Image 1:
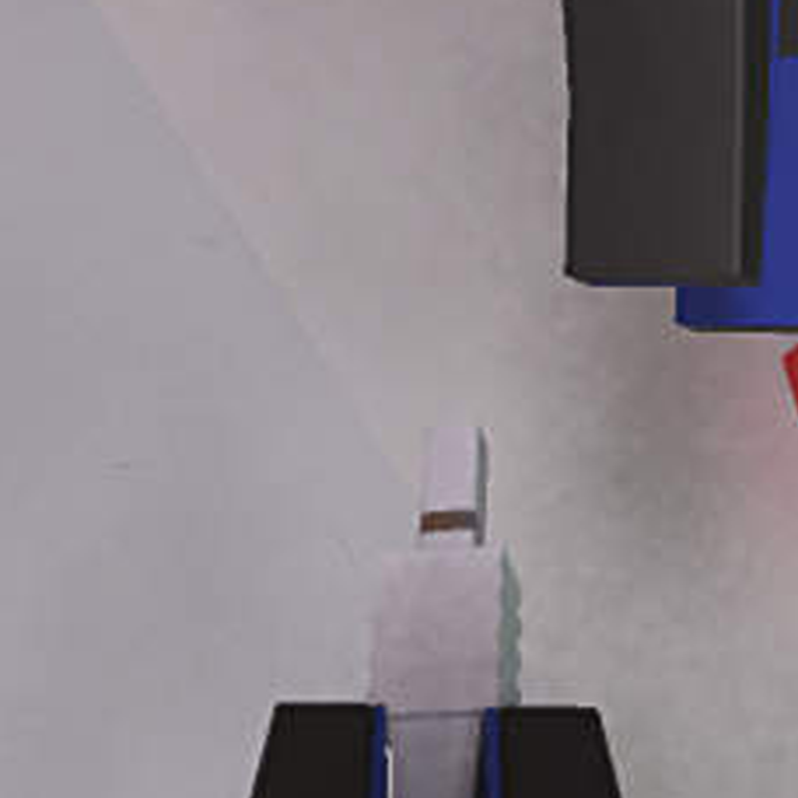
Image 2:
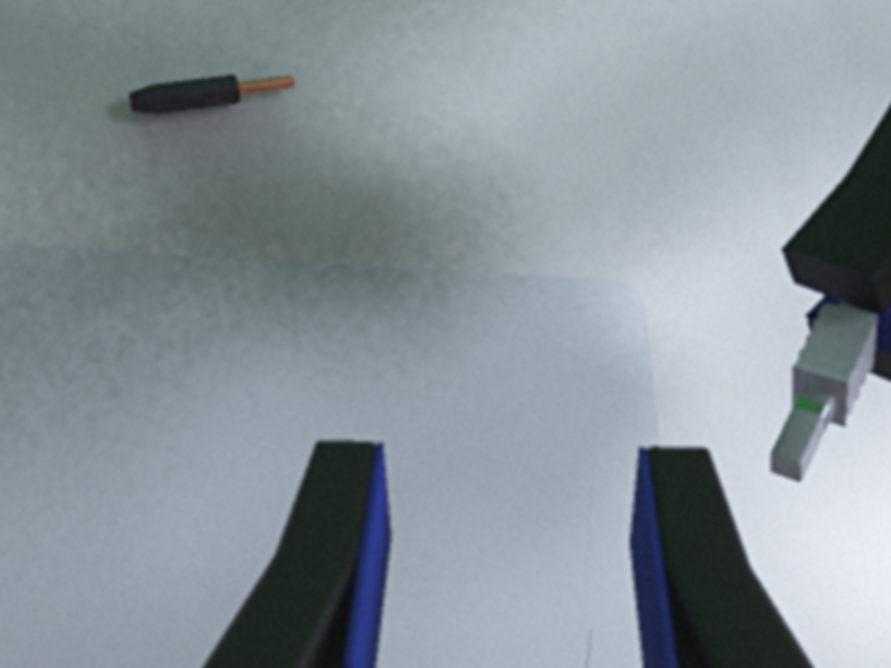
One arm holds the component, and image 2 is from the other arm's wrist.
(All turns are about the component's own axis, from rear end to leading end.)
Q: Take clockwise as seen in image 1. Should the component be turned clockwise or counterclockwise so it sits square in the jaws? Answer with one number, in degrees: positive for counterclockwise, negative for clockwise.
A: -14
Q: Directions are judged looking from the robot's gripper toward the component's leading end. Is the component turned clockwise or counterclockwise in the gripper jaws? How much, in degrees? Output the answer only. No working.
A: 14° counterclockwise
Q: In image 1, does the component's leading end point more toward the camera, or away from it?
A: Away
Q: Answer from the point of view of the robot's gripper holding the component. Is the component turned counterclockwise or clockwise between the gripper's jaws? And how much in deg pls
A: 14° counterclockwise
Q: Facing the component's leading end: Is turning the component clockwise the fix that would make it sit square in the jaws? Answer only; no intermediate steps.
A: No
